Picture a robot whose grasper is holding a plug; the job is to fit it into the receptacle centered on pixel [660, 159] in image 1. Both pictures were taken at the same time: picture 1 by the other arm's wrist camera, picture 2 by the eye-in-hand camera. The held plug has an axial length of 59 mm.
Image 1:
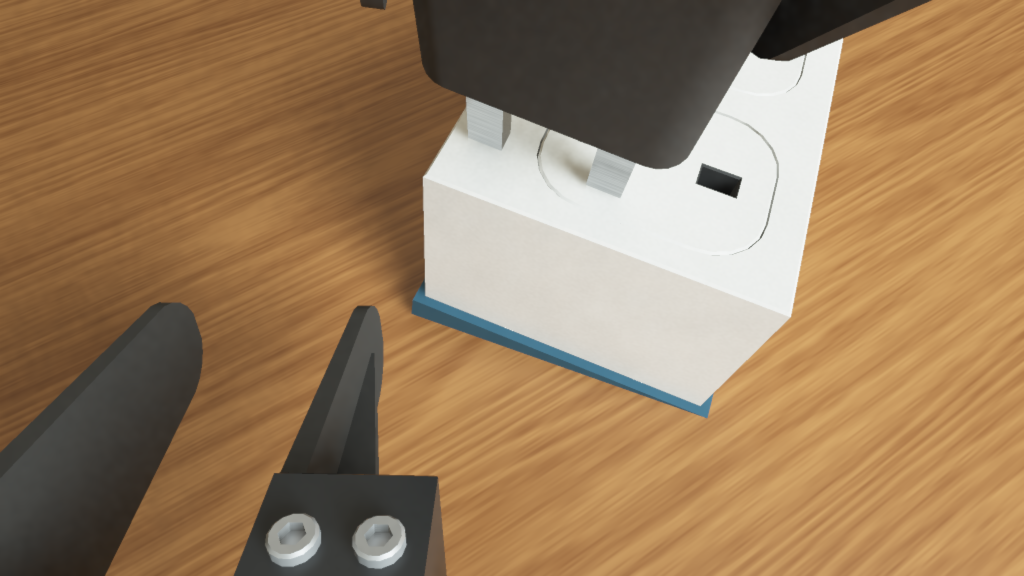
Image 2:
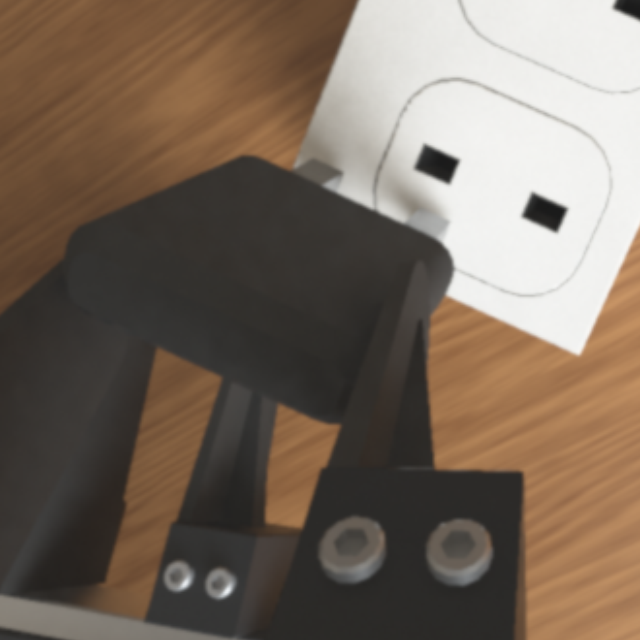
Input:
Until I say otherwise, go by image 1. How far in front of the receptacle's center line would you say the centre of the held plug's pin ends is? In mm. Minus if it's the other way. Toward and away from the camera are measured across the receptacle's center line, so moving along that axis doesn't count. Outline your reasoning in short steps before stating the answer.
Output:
Tip at (547, 159), receptacle at (660, 159)
Gap along the axis ≈ 0.9 mm
Pushed straight in, it lands at (546, 163)
Its miss has a component of 38.3 px toward the viewer
Scale that way ≈ 4.23 px/mm
Offset = 38.3 / 4.23 = 9.1 mm
So: 9.1

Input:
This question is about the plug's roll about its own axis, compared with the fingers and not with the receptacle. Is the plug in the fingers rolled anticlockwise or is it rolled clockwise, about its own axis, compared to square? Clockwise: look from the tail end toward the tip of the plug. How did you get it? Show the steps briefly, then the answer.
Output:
Across its tip, its midline runs from (472, 130) to (623, 190)
Square in the fingers, that would run from (465, 157) to (628, 162)
So it's rolled about 22° clockwise
So: Clockwise

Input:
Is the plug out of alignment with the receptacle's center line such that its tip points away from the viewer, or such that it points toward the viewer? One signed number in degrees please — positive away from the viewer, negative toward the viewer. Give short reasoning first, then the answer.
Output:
If it were straight, the plug would be seen about 42° from end-on
It's seen about 29° from end-on
Its tail end leans 42 - 29 = 13° toward the viewer, so its tip points away from the viewer
So: 13
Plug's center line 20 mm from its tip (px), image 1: (559, 92)
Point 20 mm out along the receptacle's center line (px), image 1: (699, 72)
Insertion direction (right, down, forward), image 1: [-0.10, 0.50, 0.86]
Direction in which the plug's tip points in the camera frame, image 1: [-0.04, 0.30, 0.95]
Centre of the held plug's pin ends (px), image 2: (380, 198)
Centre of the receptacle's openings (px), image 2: (490, 188)
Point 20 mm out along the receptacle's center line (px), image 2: (471, 194)
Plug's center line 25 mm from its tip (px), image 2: (324, 241)
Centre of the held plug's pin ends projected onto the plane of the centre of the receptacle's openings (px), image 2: (381, 198)

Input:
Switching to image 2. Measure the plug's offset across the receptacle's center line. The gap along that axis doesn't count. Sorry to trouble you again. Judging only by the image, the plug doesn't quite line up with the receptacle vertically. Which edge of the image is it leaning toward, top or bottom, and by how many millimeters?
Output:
Bottom, 1.9 mm

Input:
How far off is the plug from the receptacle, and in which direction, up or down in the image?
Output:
1.9 mm down
